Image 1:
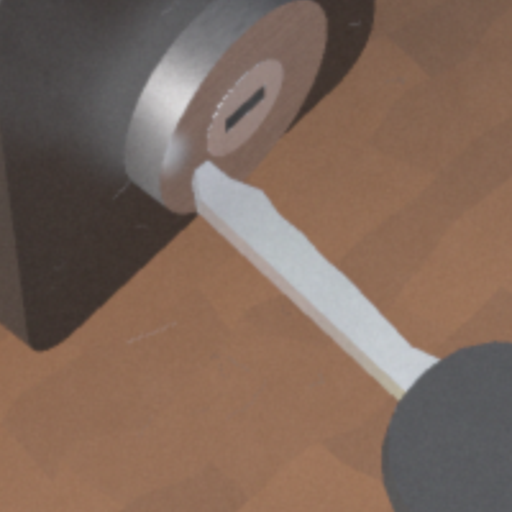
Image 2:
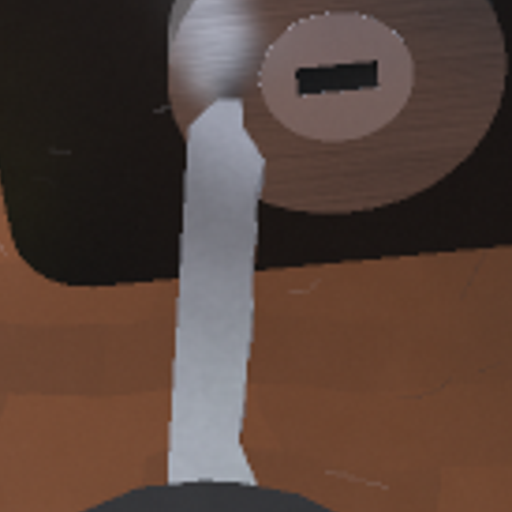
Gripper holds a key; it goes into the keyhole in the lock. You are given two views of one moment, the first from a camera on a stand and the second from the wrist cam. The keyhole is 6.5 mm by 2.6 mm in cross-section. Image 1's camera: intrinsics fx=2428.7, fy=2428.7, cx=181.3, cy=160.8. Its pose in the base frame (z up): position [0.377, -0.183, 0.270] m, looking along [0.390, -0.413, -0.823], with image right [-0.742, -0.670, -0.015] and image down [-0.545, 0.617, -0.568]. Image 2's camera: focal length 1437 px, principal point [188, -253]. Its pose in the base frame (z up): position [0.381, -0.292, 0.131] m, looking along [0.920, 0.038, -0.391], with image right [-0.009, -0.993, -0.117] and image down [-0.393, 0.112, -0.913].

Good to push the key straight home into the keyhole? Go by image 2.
No. Tilt the key's tail end 3.9° right and 6.5° toward the camera, pivoting on its tip. Roll it 6.8° counterclockwise, as seen from its tail end. Shift the key 8.7 mm right and 1.0 mm toward the camera. Then slide it straight in.
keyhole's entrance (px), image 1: [245, 108]
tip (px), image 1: [200, 171]
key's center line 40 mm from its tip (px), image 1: [479, 432]
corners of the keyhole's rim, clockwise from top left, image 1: [224, 119], [265, 82], [265, 96], [224, 133]
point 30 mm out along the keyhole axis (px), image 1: [468, 267]
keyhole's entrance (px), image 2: [336, 78]
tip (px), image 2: [229, 110]
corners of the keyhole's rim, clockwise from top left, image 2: [294, 68], [376, 60], [378, 87], [297, 95]
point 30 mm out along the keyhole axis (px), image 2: [389, 380]
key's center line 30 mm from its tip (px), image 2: [219, 466]
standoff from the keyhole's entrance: 1.4 mm
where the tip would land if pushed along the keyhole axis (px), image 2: [228, 99]
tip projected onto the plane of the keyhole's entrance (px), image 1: [190, 164]
